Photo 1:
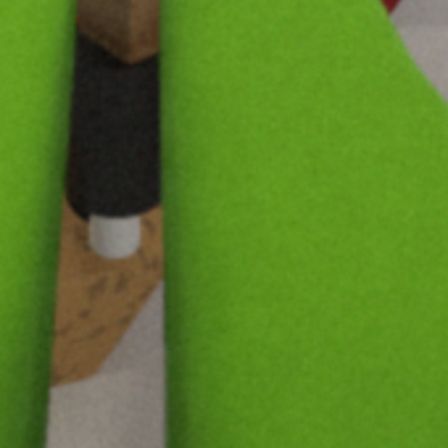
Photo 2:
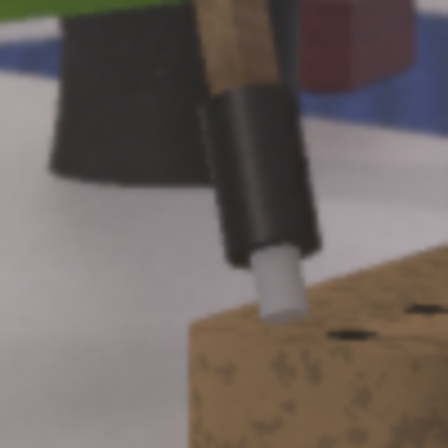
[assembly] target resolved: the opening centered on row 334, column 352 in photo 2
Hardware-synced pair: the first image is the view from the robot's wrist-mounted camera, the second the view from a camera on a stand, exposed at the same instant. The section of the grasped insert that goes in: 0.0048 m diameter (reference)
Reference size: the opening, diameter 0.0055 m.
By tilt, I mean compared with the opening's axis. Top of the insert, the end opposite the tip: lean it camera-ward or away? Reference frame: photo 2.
Camera-ward
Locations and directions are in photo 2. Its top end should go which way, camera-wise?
Toward the camera.
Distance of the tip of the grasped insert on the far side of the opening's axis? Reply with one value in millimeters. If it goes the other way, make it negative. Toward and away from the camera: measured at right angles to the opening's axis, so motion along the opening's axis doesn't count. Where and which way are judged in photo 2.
-4.2
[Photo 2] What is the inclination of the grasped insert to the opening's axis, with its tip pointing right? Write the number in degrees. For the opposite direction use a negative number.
10.2
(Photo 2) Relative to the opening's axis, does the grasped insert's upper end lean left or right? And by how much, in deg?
left, 10.2°
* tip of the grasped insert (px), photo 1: (114, 243)
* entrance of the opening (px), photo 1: (89, 207)
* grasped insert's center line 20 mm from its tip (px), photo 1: (119, 62)
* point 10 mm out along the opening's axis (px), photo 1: (139, 133)
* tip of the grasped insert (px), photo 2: (285, 316)
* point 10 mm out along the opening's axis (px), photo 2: (353, 233)
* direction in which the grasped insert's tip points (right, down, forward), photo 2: [0.17, 0.89, -0.43]
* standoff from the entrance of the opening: 2.5 mm
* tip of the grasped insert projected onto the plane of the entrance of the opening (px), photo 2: (285, 342)
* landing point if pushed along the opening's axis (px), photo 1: (101, 262)
